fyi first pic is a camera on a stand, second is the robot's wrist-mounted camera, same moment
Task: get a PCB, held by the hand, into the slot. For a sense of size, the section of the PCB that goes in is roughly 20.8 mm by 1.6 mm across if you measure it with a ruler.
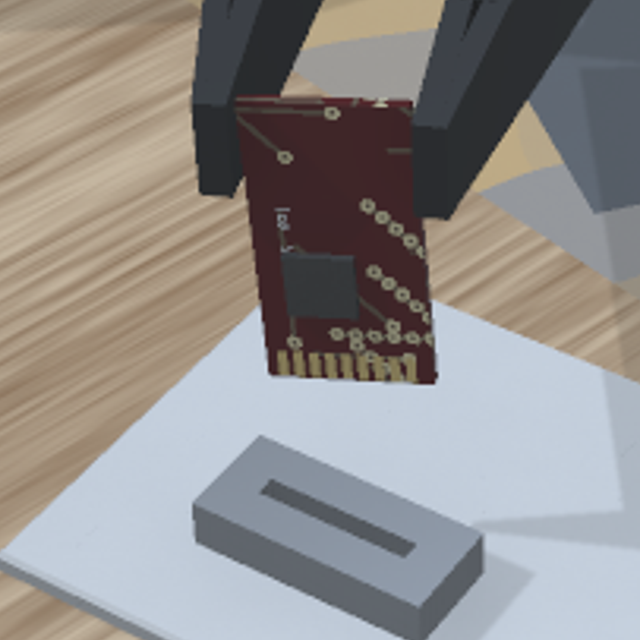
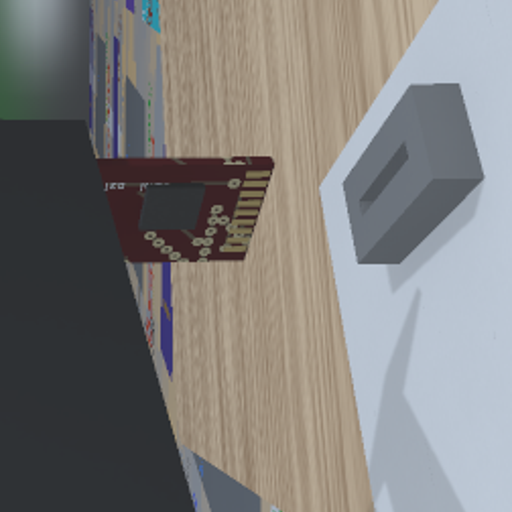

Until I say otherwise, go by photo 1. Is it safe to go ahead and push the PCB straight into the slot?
No. Tilt the PCB's back end 3 deg right and 6 deg closer to the camera, pivoting on its tip. Twist it 22 deg clockwise, as seen from its back end. Move the PCB 2.8 mm left and 4.0 mm closer to the camera. Then push it straight in.
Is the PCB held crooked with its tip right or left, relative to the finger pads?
Right
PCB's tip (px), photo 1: [353, 377]
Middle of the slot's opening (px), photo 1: [336, 518]
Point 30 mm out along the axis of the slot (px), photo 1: [328, 337]
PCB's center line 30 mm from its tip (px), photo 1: [330, 169]
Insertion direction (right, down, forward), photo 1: [0.01, 0.78, 0.62]
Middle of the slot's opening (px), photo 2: [382, 181]
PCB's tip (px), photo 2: [258, 210]
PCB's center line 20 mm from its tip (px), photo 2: [129, 212]
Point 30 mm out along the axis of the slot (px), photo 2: [188, 182]
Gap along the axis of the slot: 19.8 mm
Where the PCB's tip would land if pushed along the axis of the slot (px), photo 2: [388, 210]
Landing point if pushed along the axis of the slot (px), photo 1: [357, 494]
